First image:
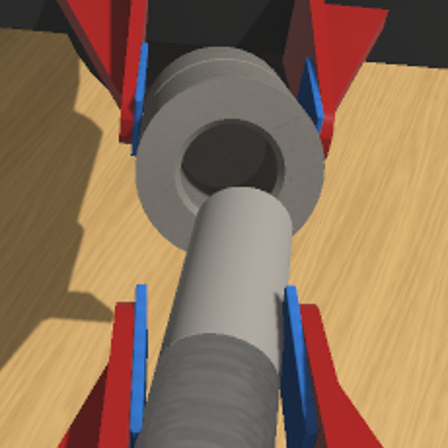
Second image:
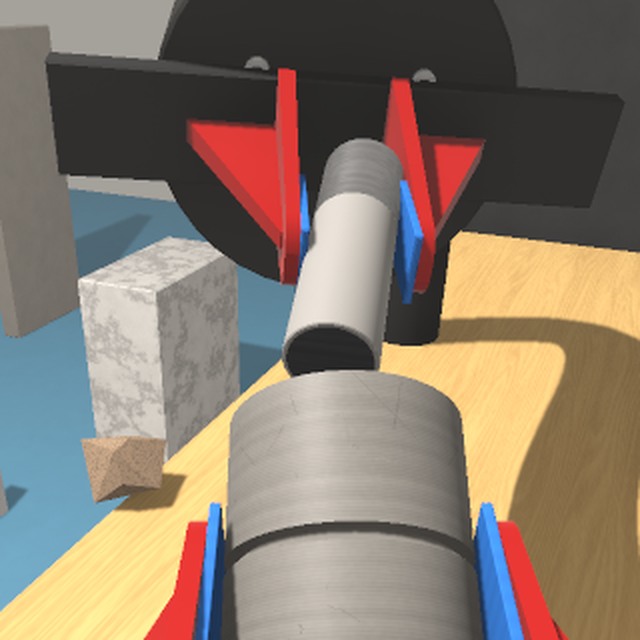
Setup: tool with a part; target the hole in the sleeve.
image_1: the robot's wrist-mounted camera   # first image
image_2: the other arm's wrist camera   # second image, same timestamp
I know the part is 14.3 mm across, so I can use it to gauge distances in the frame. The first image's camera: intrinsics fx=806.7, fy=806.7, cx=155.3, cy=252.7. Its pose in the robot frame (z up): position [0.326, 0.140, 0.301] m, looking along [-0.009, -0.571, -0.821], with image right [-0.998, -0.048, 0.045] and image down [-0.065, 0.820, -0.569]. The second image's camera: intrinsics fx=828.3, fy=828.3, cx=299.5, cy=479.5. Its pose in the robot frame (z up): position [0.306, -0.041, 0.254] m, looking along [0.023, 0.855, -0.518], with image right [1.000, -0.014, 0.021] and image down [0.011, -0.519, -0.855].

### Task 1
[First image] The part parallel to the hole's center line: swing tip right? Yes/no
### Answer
No
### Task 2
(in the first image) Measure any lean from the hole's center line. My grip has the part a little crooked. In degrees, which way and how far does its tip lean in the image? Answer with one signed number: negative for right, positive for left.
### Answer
-13°
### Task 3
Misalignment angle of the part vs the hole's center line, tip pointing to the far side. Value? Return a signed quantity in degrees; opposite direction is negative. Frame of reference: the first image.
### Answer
-10
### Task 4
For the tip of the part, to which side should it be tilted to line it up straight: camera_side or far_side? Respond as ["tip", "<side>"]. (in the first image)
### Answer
["tip", "far_side"]
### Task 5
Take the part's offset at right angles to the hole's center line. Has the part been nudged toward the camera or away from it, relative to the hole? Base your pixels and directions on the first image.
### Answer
Away from it
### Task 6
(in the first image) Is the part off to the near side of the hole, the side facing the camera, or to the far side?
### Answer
far
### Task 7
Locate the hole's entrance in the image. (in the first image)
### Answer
(229, 173)
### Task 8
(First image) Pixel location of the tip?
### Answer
(243, 227)
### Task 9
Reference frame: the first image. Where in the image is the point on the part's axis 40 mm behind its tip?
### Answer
(208, 428)
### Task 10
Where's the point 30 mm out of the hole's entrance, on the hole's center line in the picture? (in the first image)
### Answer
(246, 239)
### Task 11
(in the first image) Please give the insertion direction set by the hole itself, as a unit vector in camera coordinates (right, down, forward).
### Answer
[0.02, -0.37, 0.93]
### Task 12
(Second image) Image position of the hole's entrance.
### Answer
(345, 433)
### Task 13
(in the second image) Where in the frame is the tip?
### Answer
(330, 362)
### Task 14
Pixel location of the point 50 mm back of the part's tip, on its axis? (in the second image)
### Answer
(364, 175)
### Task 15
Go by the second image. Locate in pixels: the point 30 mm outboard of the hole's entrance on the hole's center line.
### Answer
(340, 254)
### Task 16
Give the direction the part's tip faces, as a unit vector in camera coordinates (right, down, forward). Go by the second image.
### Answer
[-0.15, 0.77, -0.62]
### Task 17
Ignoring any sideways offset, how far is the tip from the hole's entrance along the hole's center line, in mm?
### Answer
14 mm
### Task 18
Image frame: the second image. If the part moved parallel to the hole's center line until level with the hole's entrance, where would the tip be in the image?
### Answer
(331, 447)
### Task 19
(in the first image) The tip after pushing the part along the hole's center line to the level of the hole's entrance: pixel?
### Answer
(236, 198)
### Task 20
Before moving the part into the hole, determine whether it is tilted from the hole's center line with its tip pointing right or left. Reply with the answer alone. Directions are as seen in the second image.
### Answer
Left
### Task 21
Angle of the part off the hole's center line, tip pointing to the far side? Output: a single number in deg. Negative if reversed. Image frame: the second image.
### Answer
-14
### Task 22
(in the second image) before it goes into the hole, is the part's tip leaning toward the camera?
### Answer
yes
